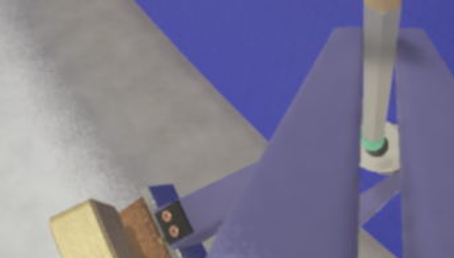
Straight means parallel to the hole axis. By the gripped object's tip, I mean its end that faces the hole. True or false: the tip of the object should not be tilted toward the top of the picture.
False
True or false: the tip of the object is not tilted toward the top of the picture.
True
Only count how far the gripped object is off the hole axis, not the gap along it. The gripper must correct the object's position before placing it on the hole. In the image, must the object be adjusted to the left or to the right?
To the left
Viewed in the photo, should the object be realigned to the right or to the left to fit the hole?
Left
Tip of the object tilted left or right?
Left
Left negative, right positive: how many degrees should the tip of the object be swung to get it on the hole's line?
10°
